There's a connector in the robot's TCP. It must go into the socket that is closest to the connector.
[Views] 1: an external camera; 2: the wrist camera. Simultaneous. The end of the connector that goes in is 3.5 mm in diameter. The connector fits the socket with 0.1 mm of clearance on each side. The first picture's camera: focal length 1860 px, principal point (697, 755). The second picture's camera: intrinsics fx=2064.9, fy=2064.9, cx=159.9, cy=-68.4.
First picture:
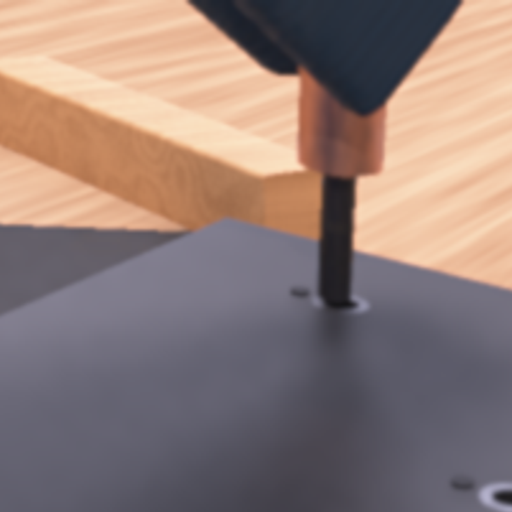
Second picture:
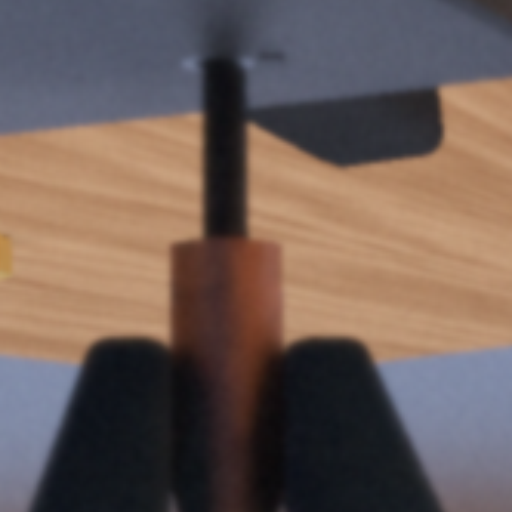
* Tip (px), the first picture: (333, 301)
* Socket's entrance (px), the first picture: (340, 303)
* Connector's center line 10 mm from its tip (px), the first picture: (338, 204)
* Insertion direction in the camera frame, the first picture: [-0.15, 0.84, 0.52]
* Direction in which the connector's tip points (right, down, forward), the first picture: [-0.15, 0.84, 0.52]
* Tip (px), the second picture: (224, 63)
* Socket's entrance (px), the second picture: (218, 62)
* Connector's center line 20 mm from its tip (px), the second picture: (226, 326)
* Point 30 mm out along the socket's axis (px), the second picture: (221, 463)
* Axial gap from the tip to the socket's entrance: 0.000 m
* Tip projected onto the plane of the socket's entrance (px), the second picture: (224, 61)
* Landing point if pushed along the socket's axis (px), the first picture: (333, 302)
